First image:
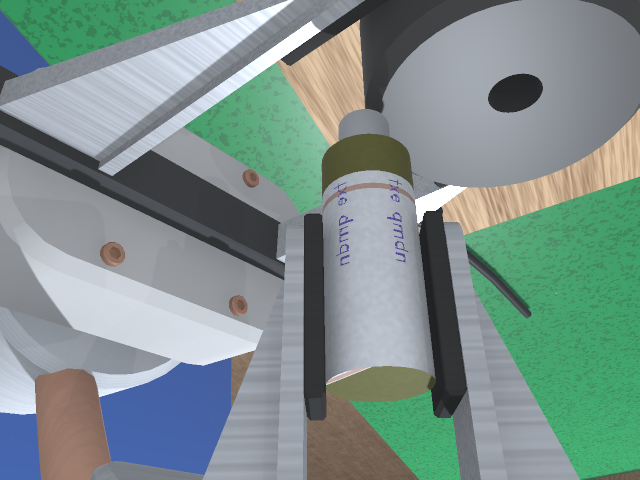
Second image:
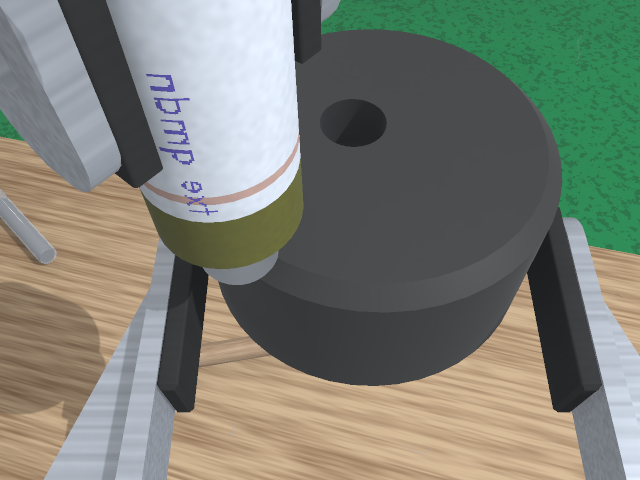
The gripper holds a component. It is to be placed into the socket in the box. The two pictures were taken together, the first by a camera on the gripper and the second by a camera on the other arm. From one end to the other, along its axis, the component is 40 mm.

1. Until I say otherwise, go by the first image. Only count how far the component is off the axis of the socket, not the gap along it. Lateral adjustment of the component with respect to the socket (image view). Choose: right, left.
Right
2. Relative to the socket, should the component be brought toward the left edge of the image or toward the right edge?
It should be brought toward the right edge.
